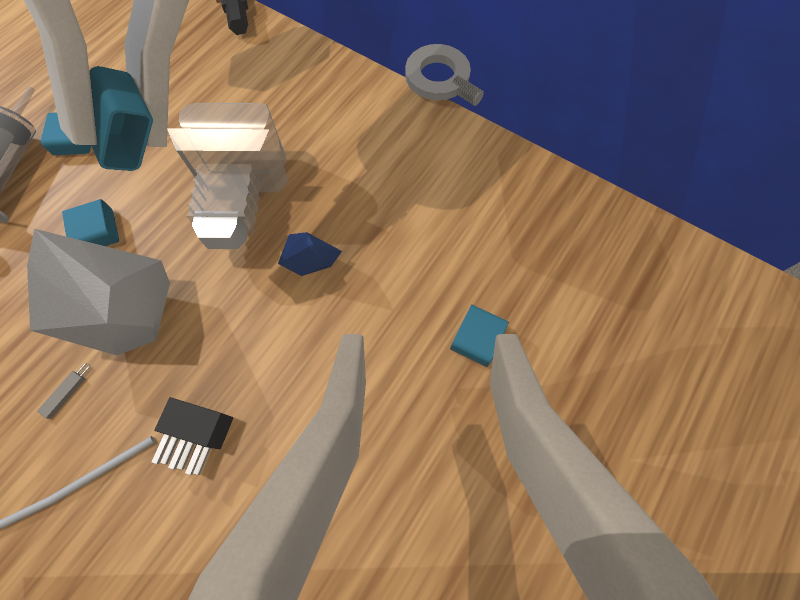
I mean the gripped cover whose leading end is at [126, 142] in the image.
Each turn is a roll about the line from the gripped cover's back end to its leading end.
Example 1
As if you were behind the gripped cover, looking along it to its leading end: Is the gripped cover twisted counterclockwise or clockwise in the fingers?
counterclockwise

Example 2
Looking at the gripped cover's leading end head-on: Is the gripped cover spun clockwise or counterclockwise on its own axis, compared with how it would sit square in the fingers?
clockwise

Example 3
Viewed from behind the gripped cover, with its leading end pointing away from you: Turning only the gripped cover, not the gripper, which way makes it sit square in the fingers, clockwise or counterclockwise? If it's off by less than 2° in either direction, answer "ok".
clockwise

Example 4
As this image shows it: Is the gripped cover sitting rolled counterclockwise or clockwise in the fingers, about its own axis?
clockwise
